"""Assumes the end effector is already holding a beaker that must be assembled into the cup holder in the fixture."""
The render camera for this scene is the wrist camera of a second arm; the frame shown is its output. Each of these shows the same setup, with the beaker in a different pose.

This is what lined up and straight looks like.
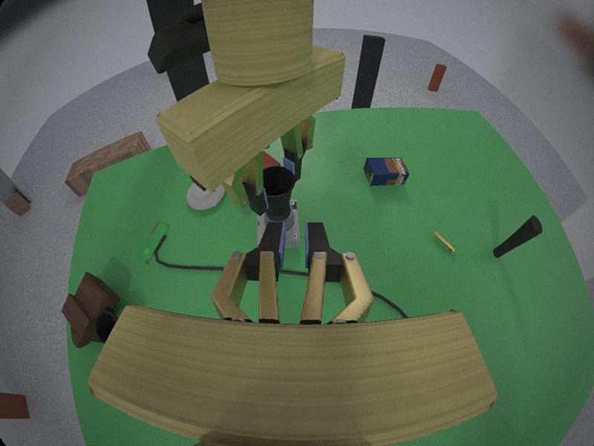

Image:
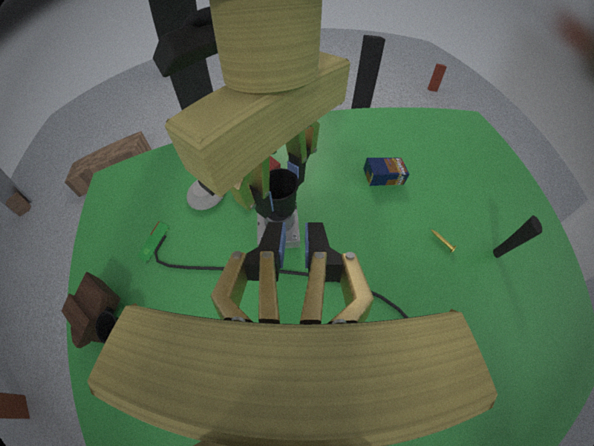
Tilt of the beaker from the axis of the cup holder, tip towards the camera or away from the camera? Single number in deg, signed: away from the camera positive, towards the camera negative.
1

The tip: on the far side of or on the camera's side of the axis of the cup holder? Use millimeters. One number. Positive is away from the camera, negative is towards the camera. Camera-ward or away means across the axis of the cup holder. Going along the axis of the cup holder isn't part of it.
0.6

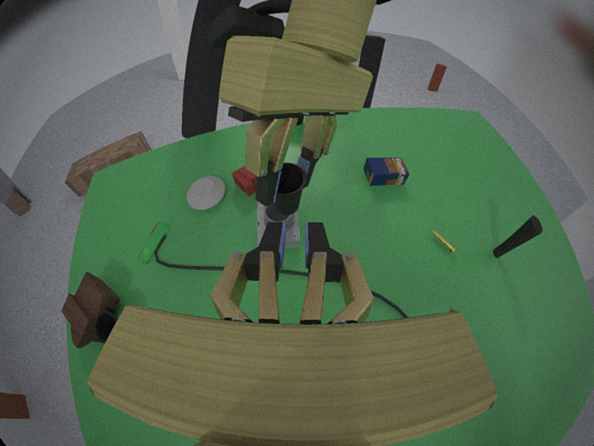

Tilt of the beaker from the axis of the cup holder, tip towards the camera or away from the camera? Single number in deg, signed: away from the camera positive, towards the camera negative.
0

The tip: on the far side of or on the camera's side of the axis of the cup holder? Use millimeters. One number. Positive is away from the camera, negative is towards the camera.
-4.9

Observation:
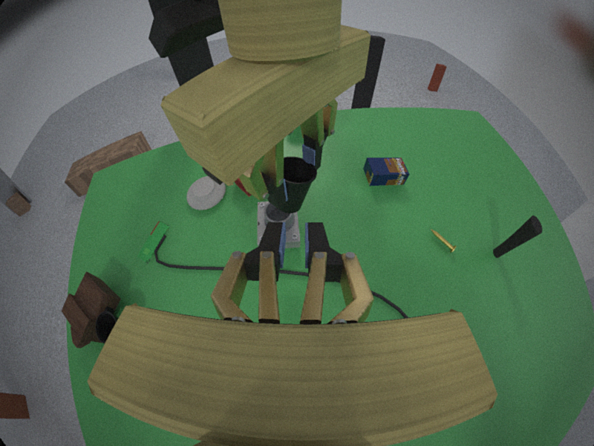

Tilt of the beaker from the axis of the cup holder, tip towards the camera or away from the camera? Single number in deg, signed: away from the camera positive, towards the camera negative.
-9

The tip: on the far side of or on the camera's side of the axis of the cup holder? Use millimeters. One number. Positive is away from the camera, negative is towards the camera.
-10.8

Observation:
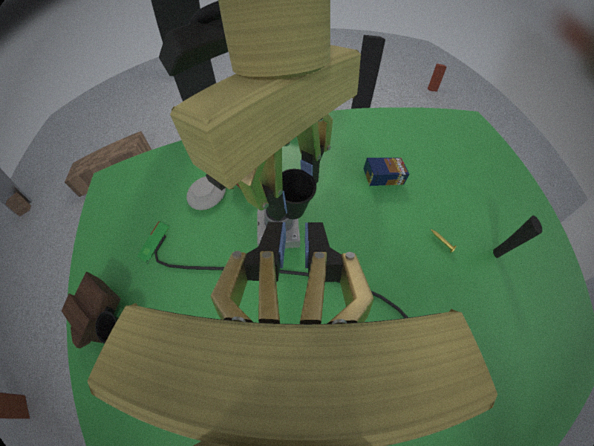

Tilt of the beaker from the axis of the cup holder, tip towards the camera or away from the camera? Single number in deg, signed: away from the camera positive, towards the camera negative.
4

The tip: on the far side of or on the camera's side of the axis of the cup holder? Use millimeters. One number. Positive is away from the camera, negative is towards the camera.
-7.3

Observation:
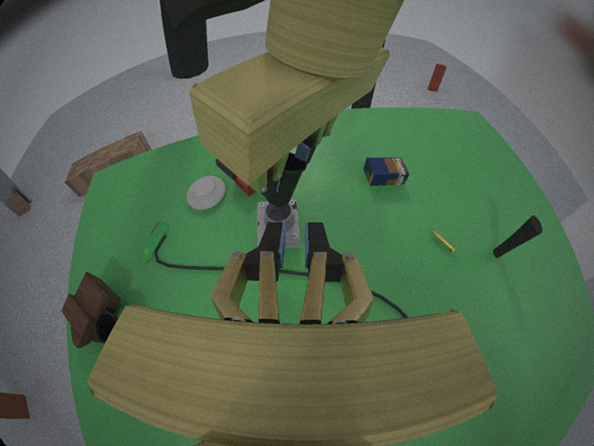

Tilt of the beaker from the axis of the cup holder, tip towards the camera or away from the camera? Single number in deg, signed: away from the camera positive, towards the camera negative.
-16

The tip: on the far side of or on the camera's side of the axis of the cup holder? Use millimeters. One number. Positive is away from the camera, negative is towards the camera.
-3.2

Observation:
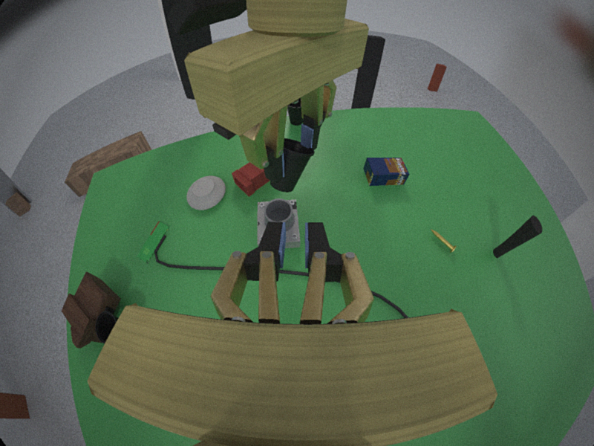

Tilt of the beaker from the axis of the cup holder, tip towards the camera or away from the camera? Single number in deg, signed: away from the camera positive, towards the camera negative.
-22

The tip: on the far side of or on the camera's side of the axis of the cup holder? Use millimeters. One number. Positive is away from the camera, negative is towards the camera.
5.5
